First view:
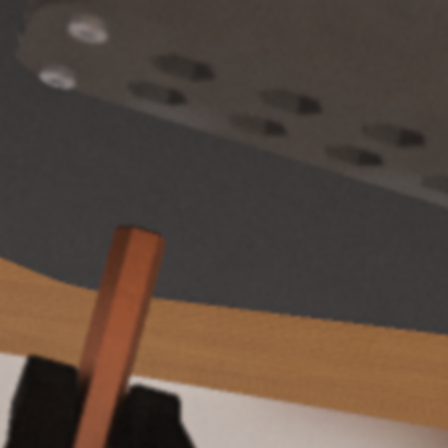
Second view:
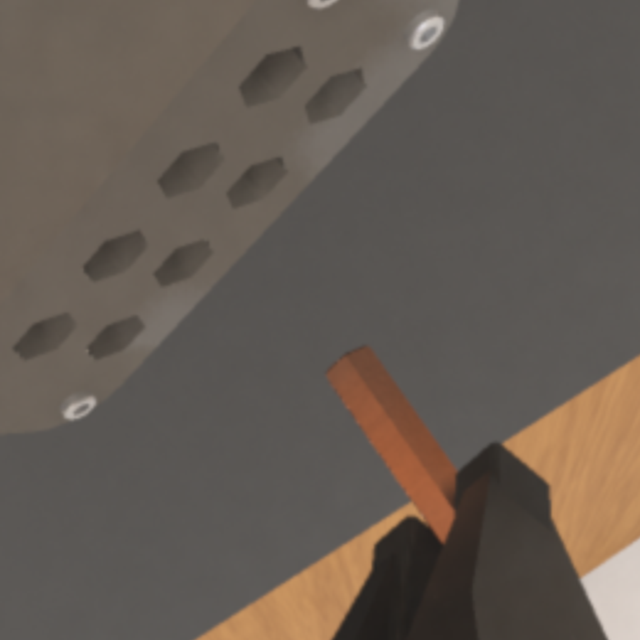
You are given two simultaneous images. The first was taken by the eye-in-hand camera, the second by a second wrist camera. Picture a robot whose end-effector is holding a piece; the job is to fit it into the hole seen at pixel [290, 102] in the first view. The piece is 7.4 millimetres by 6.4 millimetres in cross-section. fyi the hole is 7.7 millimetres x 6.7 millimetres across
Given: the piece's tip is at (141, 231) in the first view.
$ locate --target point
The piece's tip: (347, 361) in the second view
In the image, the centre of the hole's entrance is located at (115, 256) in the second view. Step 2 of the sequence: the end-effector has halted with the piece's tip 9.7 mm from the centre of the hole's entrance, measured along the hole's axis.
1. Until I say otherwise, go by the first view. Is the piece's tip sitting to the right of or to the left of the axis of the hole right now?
Left
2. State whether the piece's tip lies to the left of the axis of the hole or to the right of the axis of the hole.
Left
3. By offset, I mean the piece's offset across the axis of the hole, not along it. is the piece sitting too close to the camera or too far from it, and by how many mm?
too far from the camera, 38.0 mm
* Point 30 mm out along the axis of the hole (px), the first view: (219, 377)
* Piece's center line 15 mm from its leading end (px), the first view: (113, 338)
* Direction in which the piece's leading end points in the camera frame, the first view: [0.26, -0.97, 0.00]
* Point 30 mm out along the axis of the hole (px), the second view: (284, 500)
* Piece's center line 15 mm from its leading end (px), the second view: (415, 459)
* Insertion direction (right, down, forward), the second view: [-0.57, -0.81, 0.16]
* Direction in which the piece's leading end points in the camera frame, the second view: [-0.56, -0.81, 0.15]
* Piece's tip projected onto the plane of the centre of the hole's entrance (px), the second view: (303, 300)
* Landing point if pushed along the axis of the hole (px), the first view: (159, 162)
